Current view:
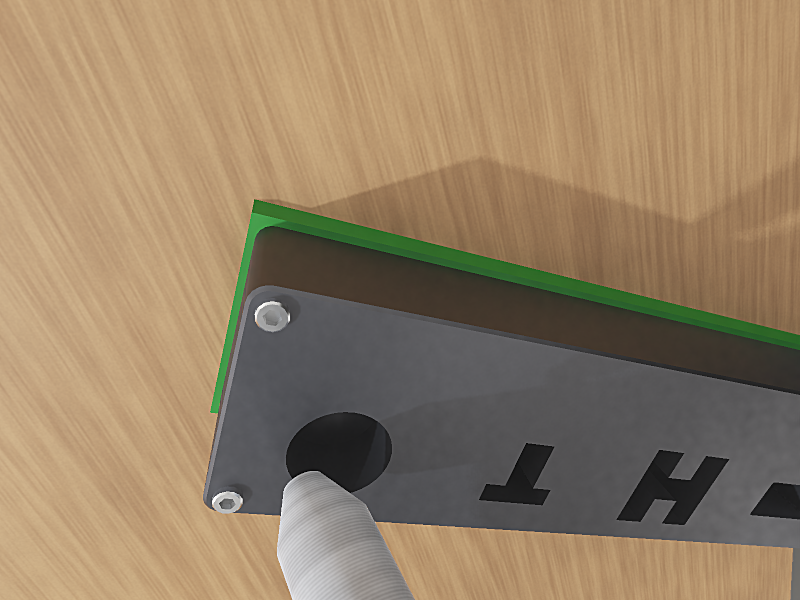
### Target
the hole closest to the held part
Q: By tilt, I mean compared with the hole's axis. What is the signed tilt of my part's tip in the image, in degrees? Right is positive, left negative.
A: -17°
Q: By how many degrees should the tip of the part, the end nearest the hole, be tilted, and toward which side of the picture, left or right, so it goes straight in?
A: 17° to the right
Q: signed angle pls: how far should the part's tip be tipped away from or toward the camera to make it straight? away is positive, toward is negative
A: +14°
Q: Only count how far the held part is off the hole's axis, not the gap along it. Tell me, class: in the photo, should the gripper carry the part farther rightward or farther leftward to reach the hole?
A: It should carry it farther rightward.
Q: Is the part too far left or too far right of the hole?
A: left
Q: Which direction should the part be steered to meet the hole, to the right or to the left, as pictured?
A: It should be steered to the right.
